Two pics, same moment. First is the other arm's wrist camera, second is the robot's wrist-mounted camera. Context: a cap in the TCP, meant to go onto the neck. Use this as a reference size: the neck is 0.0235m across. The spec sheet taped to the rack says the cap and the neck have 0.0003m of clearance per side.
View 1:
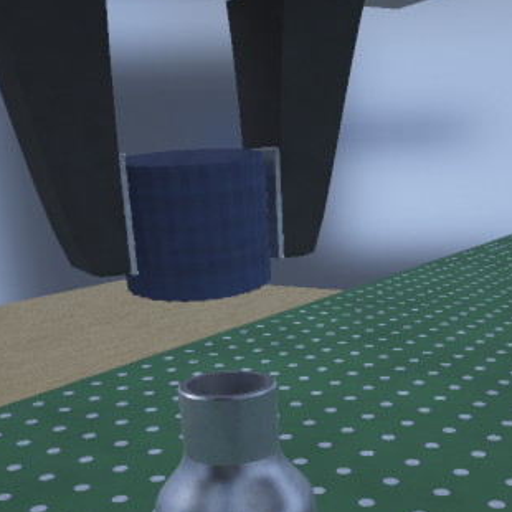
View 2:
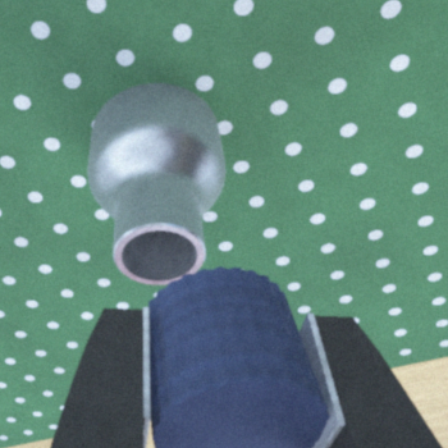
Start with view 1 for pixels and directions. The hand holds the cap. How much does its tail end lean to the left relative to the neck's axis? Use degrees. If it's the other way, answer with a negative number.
1

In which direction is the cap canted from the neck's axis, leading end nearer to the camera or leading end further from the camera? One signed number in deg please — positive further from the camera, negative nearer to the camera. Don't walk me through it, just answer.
6

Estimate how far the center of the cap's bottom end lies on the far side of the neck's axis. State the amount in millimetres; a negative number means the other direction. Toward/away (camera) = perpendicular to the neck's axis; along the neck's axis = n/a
-14.8

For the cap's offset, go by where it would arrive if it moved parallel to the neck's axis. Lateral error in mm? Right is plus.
-4.2 mm

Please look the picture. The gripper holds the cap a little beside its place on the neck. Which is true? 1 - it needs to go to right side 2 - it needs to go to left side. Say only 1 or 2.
1
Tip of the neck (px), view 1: (227, 383)
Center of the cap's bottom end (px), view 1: (200, 281)
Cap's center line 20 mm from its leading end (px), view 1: (189, 178)
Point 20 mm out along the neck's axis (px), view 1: (221, 299)
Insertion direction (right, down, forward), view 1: [0.03, 0.93, 0.35]
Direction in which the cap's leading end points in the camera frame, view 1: [0.04, 0.89, 0.45]
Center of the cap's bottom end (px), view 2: (214, 319)
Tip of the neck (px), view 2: (159, 256)
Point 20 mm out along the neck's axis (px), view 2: (161, 324)
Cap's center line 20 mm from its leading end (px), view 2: (235, 411)
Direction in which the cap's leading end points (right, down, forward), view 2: [-0.05, -0.60, 0.80]
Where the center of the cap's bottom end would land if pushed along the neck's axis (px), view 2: (203, 224)
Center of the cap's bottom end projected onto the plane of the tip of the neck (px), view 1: (210, 404)

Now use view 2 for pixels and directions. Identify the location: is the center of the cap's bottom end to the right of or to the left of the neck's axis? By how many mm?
Right, 11.3 mm

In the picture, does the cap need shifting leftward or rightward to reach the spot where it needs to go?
It needs shifting leftward.
